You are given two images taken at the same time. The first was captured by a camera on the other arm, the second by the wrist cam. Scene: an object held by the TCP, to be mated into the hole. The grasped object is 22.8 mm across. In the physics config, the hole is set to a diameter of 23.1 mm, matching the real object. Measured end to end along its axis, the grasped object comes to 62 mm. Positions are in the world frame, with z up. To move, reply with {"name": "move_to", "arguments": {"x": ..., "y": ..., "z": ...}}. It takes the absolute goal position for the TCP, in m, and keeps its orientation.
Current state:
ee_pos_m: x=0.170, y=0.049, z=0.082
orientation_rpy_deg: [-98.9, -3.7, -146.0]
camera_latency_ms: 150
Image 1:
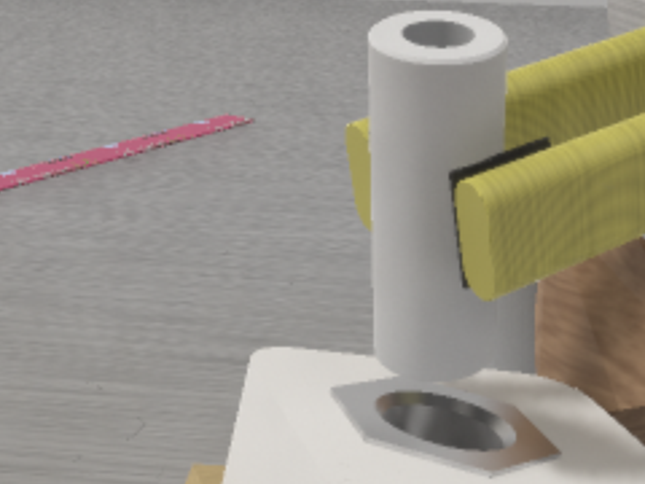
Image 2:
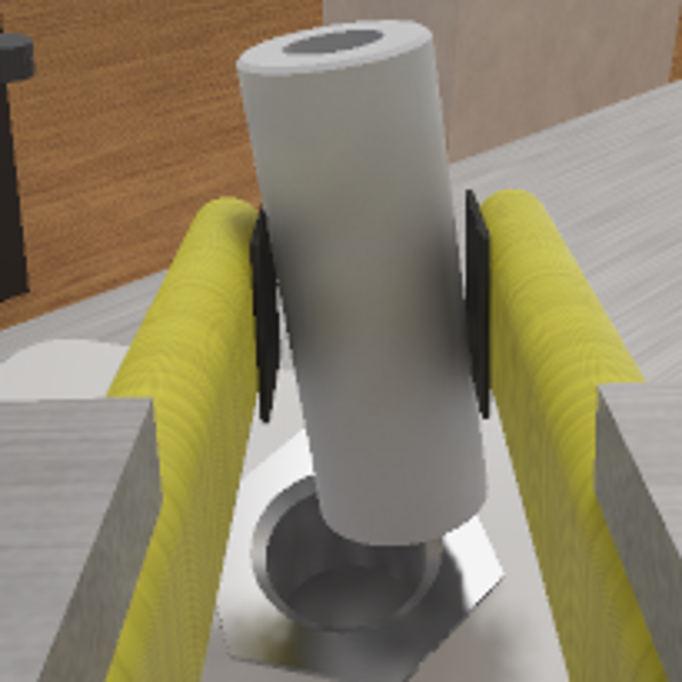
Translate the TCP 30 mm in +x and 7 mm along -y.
{"name": "move_to", "arguments": {"x": 0.200, "y": 0.042, "z": 0.082}}
